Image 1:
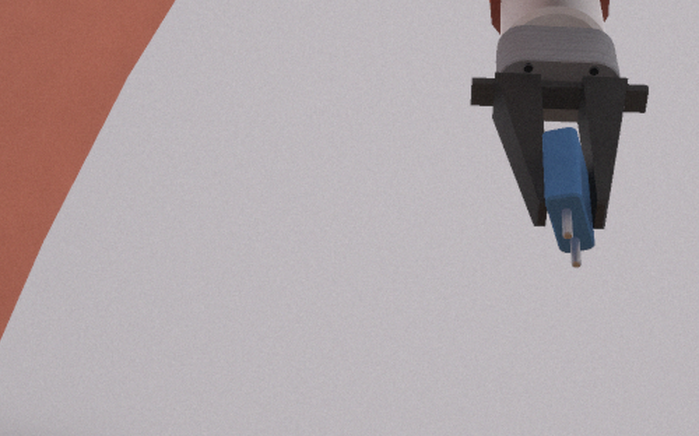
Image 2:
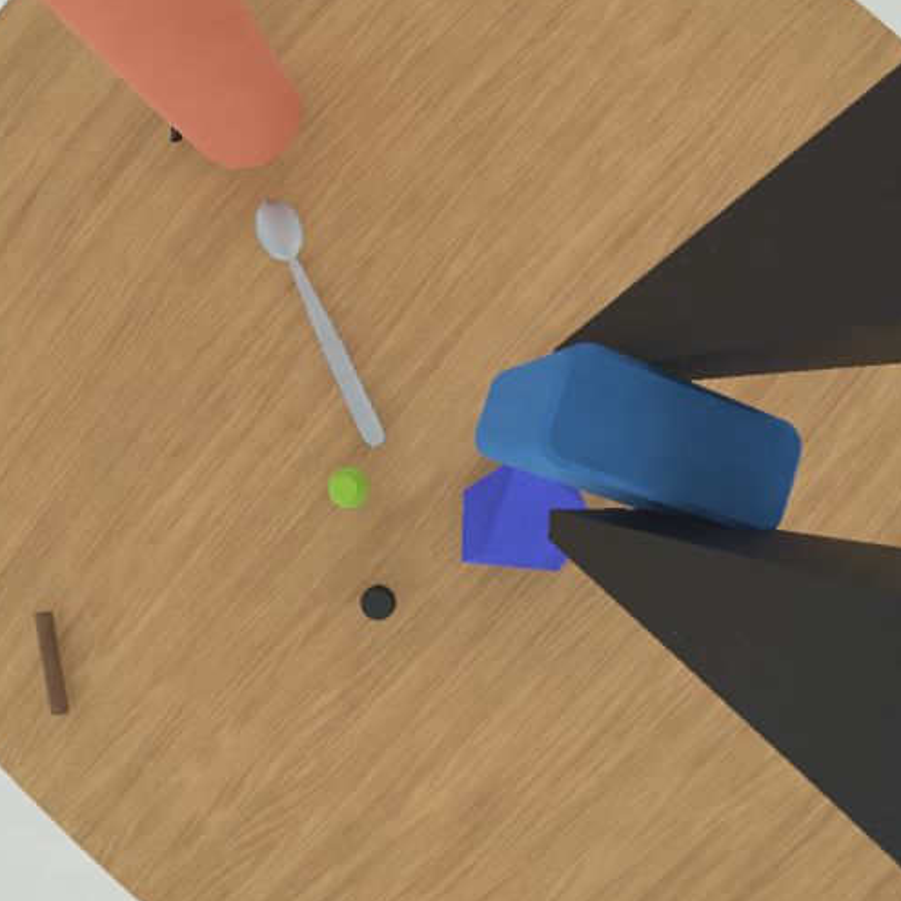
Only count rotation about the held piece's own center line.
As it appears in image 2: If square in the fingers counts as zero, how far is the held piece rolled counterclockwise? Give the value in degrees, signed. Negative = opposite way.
-17
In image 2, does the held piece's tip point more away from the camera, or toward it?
away
